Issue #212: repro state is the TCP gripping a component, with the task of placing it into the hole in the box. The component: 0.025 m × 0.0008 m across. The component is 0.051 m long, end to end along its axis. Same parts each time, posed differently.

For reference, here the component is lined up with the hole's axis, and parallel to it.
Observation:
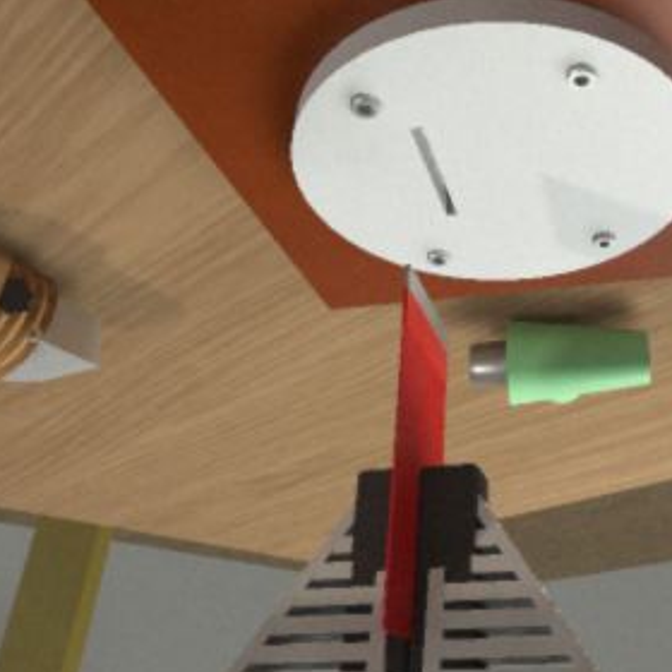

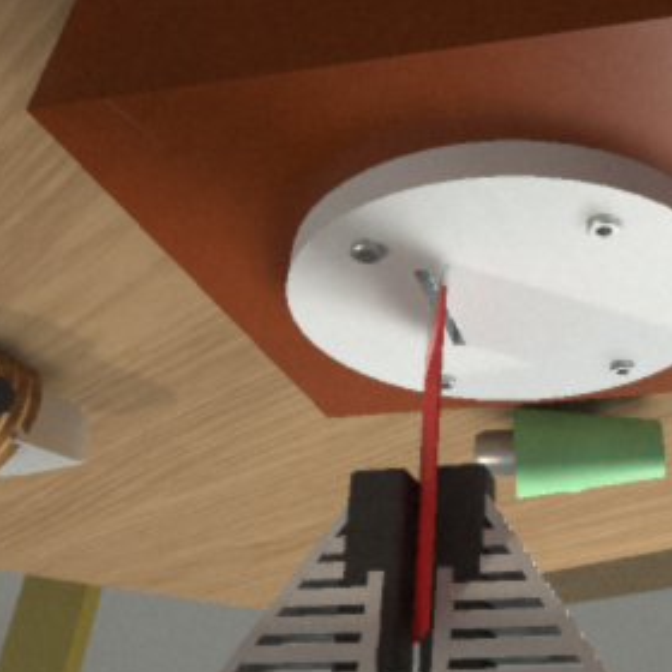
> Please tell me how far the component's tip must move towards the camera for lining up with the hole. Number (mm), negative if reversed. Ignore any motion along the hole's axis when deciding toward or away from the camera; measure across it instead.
-3
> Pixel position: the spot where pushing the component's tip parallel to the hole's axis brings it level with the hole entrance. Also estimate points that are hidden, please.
[436, 300]

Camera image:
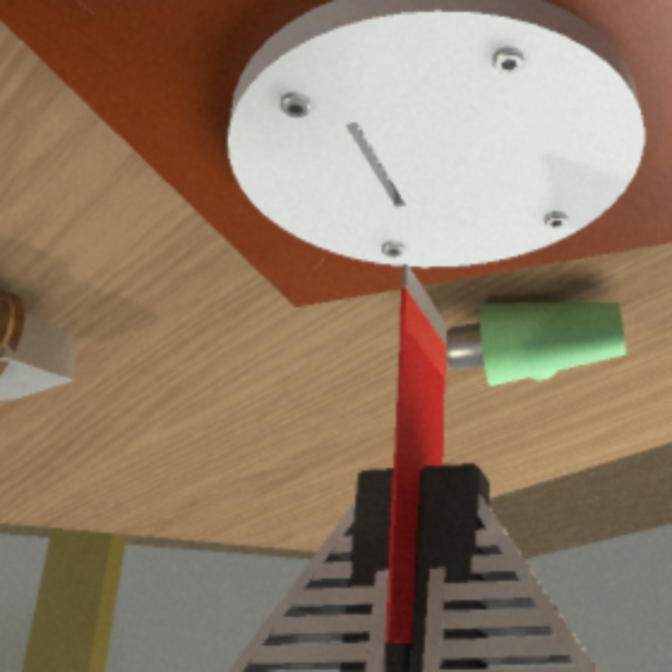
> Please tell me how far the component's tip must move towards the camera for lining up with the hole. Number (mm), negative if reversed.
-3
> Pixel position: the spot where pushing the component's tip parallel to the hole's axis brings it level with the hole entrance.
[422, 159]

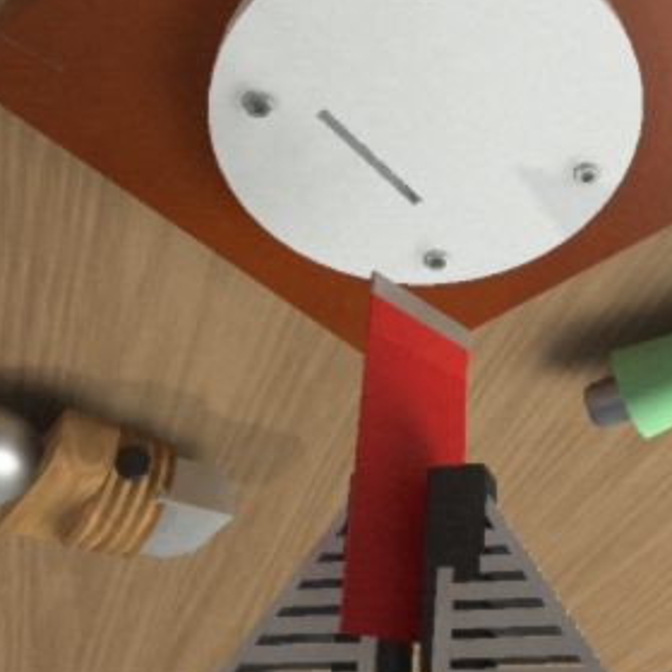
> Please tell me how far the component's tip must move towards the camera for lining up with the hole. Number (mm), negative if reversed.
+10
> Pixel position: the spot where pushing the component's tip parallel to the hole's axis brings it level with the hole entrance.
[417, 202]

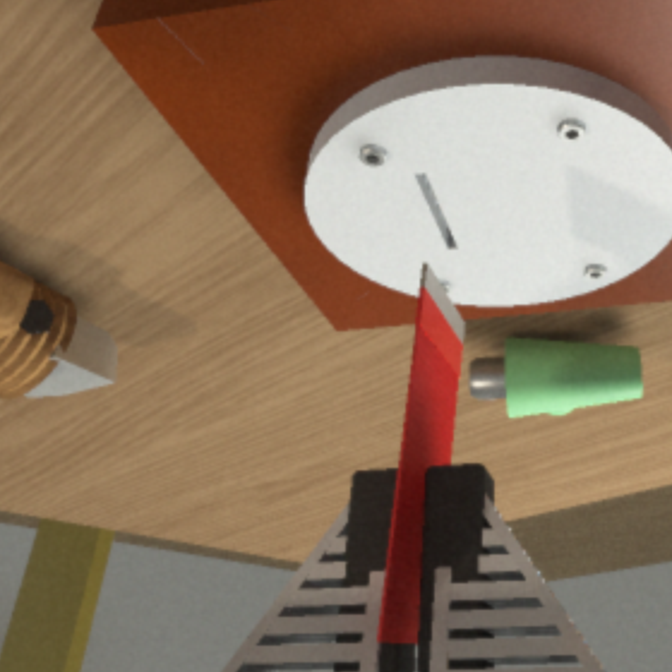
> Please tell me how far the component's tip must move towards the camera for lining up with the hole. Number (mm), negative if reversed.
-16
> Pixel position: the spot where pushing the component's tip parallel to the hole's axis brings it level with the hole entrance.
[450, 163]
